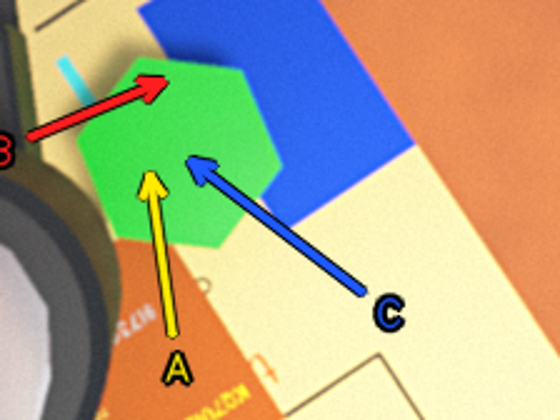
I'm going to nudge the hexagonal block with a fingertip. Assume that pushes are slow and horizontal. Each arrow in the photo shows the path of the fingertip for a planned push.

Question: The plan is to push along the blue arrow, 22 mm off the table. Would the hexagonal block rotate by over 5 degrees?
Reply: No
